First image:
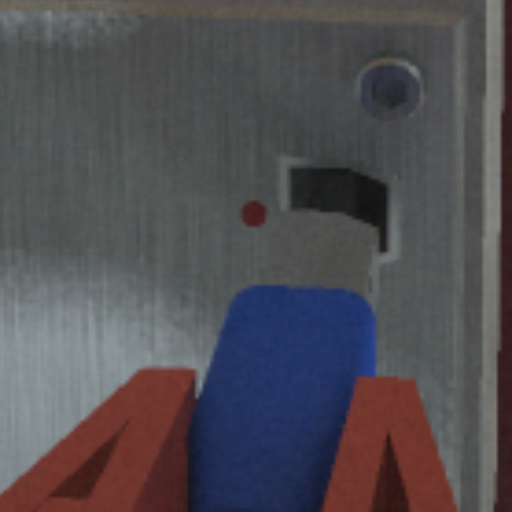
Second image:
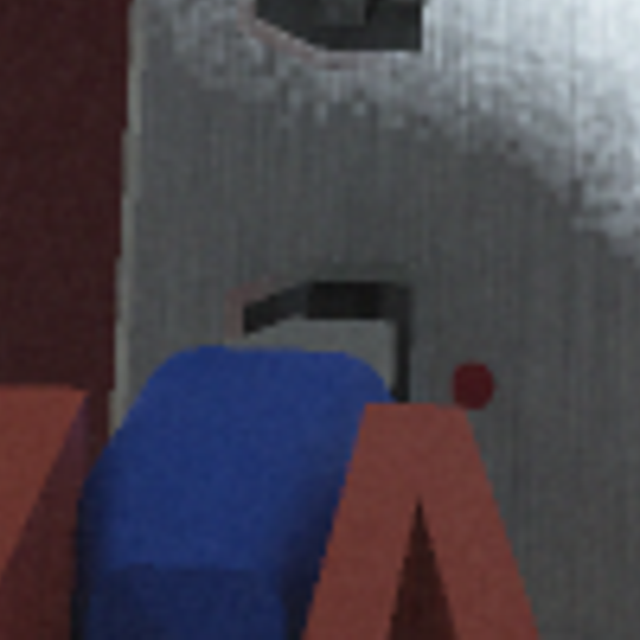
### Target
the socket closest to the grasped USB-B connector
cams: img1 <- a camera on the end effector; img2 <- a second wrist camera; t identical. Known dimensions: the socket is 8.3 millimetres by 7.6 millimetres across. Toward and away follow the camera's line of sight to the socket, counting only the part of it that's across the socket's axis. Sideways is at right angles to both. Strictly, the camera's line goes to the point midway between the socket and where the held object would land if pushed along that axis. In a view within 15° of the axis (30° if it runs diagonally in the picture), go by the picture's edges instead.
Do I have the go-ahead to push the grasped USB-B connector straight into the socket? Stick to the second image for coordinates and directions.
Yes. It's lined up and straight, so guide it straight in.
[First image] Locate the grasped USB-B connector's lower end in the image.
(329, 258)
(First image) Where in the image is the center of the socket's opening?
(339, 216)
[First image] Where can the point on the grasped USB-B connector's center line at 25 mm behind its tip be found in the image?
(268, 496)
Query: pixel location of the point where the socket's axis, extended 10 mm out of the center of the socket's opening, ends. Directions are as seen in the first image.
(320, 293)
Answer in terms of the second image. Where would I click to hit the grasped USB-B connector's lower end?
(306, 414)
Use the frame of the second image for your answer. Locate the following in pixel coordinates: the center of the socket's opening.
(325, 377)
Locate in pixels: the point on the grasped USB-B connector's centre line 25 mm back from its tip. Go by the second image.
(211, 629)
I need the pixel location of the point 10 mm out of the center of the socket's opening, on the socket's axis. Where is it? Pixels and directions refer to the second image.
(292, 446)
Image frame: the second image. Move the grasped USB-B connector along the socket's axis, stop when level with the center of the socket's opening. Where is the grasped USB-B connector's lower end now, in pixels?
(323, 377)
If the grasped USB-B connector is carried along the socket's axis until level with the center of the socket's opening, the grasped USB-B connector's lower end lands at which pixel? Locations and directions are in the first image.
(340, 216)
